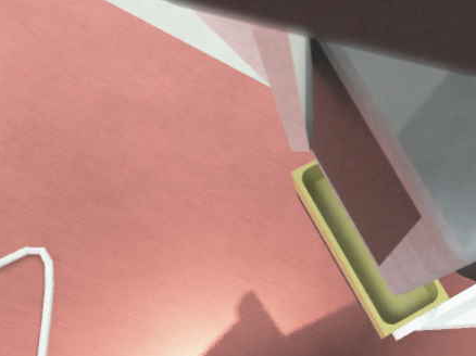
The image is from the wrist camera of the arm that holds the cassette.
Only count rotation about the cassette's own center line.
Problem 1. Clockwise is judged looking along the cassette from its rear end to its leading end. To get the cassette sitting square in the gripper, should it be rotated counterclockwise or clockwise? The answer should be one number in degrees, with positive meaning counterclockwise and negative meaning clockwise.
-29.2
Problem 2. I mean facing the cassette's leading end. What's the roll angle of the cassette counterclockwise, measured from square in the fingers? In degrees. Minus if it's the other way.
-29.2
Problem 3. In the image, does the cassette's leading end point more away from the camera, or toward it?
away
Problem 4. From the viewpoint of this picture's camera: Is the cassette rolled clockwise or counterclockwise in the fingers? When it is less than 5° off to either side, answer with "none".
counterclockwise
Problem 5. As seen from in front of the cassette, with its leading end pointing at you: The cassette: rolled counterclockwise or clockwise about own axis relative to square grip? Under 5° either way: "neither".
clockwise
